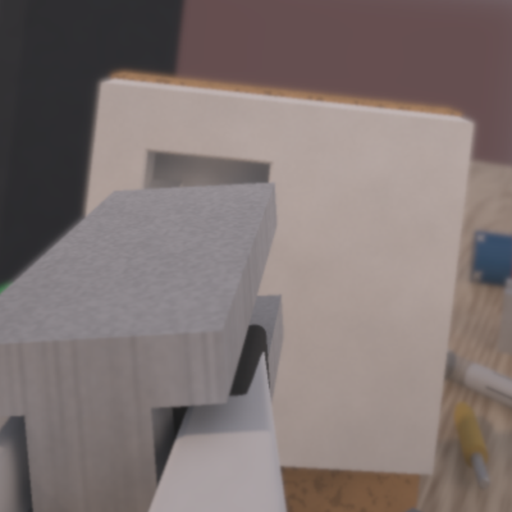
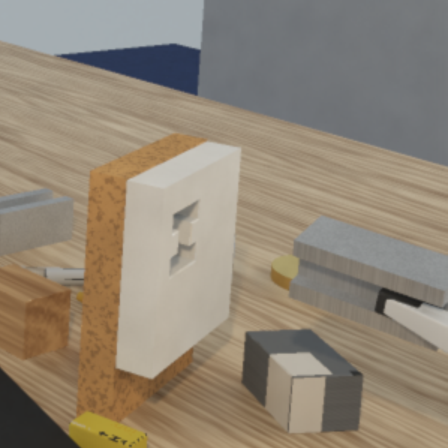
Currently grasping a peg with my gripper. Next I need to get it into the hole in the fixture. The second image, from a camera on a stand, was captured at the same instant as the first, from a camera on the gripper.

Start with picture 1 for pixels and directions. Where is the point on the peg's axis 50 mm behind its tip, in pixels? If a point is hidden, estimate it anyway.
[130, 399]
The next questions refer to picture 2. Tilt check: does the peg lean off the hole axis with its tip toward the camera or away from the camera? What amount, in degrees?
Away, 3°
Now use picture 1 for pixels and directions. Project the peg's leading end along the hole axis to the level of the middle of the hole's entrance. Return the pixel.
[219, 205]
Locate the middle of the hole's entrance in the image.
[202, 218]
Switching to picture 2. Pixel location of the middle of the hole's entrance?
[185, 238]
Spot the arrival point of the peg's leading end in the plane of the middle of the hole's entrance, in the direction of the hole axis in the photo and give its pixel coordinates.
[188, 228]
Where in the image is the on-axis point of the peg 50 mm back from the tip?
[415, 294]
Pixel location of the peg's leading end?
[305, 255]
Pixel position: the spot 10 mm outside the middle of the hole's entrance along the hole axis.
[204, 243]
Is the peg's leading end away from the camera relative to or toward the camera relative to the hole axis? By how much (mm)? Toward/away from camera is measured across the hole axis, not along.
Away, 2.4 mm
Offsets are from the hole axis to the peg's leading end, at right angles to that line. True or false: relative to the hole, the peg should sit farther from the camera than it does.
False
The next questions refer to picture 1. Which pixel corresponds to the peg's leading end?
[200, 264]
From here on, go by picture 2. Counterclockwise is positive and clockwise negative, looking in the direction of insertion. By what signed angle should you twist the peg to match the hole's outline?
-10°
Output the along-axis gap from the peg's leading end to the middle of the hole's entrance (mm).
56.3 mm
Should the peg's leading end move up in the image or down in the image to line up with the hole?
Down
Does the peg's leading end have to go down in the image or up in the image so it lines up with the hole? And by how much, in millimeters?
Down, 4.8 mm
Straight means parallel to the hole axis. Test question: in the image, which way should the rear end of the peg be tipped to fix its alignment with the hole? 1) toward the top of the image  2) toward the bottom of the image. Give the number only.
1
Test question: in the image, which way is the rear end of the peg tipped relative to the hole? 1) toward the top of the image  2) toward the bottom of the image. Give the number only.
2
